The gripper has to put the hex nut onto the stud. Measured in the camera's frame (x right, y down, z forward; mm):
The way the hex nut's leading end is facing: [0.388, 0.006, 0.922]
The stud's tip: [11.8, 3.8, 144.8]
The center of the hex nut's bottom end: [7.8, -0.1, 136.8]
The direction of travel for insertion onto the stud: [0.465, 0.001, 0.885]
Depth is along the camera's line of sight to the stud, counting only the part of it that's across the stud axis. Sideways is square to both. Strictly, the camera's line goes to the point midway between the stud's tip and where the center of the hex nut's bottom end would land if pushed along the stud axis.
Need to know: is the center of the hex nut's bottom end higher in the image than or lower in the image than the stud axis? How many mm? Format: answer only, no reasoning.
higher, 3.9 mm
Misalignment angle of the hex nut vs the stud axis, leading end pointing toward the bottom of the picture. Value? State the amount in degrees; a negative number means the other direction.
0
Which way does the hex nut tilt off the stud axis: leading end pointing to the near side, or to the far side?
far side
